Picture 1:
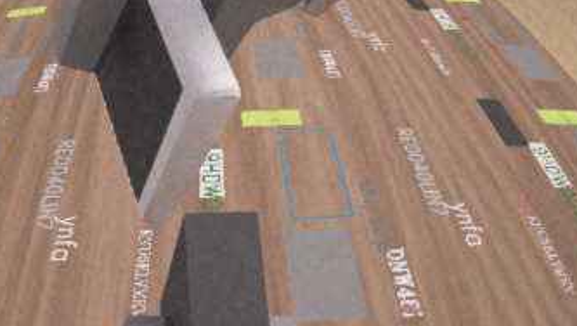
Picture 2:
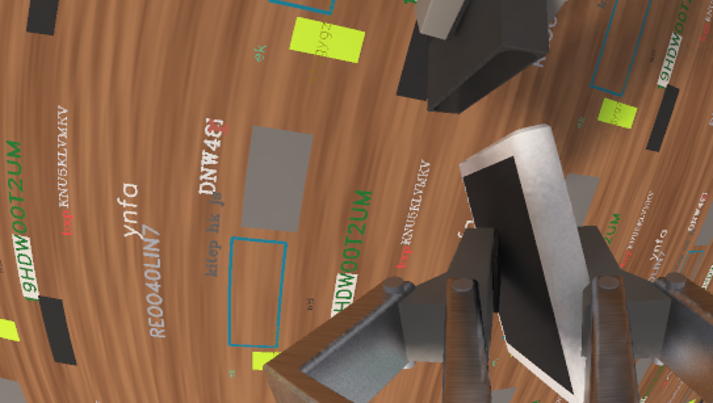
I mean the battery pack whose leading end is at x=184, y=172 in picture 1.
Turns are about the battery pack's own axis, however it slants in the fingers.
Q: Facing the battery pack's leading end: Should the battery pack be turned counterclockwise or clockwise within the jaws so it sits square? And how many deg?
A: clockwise, 20 degrees
